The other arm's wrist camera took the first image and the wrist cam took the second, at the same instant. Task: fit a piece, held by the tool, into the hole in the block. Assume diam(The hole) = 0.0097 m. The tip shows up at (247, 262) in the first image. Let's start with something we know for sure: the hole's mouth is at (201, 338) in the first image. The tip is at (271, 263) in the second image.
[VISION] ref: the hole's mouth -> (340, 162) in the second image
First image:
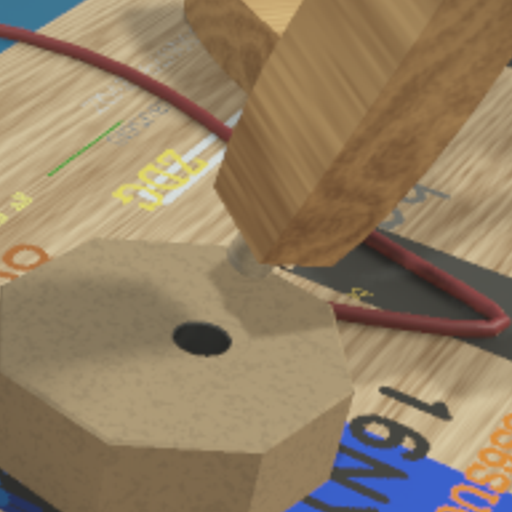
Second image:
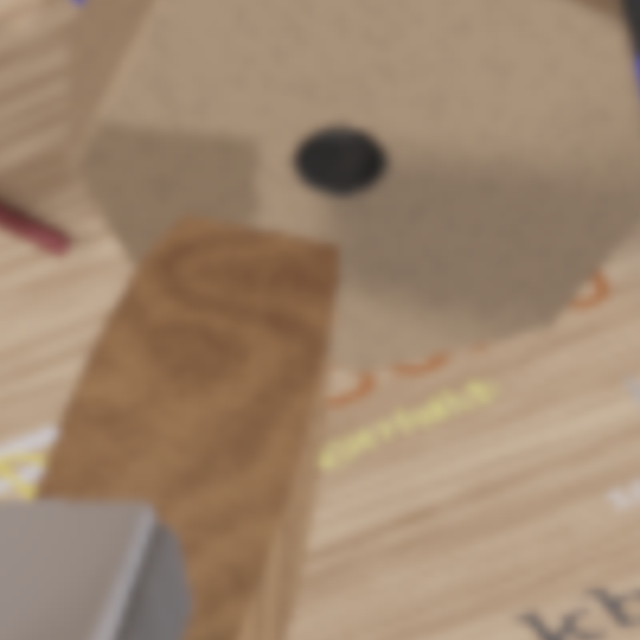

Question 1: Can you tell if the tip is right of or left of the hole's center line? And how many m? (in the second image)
Left, 0.0083 m
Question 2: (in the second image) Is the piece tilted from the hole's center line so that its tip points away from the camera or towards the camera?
Away
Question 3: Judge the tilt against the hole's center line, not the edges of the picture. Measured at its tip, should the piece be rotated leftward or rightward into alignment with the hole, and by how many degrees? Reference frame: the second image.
Leftward, 12°
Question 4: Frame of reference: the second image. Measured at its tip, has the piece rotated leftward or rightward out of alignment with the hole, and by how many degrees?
Rightward, 12°
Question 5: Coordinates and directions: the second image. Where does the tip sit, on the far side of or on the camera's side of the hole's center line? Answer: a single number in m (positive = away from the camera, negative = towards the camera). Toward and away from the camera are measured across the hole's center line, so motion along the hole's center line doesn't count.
0.0017
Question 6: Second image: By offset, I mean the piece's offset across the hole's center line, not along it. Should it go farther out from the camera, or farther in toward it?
Farther in toward the camera, 1.7 mm.
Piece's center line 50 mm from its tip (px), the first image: (410, 21)
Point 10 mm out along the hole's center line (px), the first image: (211, 291)
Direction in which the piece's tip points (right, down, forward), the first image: [-0.34, 0.61, 0.71]
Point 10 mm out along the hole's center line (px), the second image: (348, 229)
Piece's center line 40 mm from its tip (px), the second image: (192, 500)
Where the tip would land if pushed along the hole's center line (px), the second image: (264, 177)
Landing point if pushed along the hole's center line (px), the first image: (234, 321)
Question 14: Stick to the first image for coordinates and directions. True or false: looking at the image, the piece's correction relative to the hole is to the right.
False
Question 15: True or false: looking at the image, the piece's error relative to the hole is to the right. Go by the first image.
True
